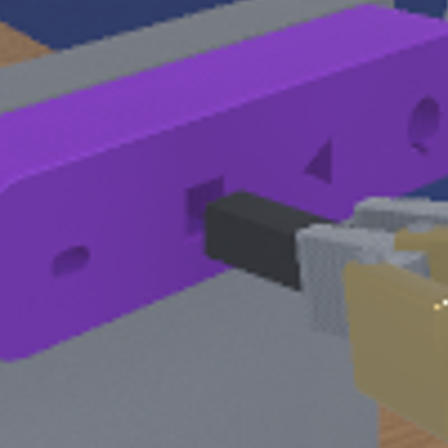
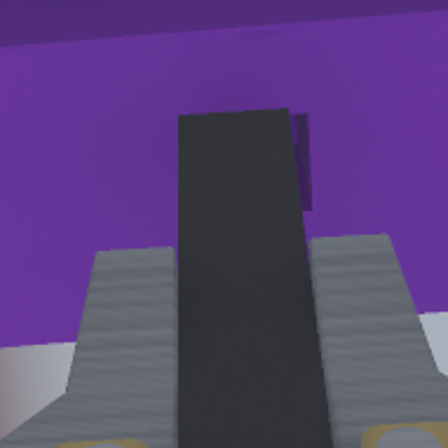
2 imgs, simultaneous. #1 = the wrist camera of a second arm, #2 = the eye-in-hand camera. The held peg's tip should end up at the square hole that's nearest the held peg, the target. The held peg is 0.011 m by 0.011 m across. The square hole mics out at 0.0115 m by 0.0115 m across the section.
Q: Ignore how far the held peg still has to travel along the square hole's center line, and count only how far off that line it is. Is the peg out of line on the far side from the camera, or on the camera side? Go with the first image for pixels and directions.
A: On the far side from the camera, 3 mm.
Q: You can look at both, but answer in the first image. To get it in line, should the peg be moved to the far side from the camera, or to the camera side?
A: To the camera side, 3 mm.
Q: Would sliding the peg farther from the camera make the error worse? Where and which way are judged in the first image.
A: Yes
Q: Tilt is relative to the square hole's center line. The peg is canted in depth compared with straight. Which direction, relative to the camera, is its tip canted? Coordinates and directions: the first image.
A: Toward the camera
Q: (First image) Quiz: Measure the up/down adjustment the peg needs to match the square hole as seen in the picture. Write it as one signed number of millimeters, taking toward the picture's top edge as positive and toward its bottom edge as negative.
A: +1 mm
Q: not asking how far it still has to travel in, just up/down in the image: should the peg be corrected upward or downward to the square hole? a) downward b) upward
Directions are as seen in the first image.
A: b
